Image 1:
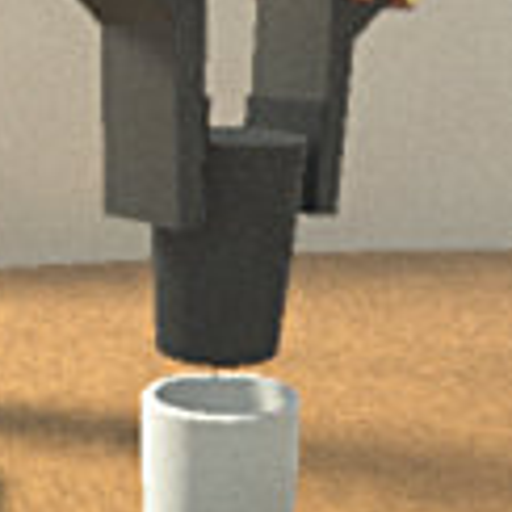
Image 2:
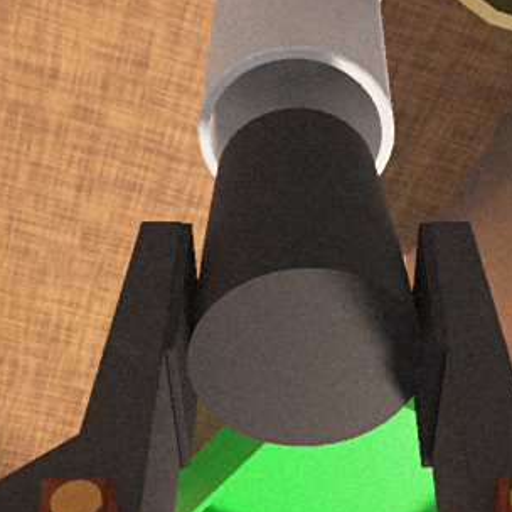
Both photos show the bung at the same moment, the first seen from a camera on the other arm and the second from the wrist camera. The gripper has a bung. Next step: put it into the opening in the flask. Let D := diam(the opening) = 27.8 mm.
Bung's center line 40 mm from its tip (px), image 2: [306, 352]
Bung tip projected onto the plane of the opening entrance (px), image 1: [216, 391]
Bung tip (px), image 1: [217, 346]
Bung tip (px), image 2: [296, 180]
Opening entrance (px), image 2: [295, 137]
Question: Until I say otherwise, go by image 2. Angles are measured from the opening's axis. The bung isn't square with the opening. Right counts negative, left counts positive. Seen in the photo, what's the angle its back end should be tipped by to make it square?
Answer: 2°
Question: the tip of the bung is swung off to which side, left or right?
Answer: left
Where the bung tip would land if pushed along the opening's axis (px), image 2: [296, 146]
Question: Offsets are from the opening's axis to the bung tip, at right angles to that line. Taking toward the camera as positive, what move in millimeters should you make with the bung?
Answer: 2 mm
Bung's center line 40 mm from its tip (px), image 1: [228, 146]
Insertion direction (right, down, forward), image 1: [-0.03, 0.93, 0.35]
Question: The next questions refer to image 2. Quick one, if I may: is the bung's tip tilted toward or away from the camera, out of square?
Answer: Away
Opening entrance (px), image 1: [222, 393]
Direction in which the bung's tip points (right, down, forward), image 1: [-0.06, 0.90, 0.43]
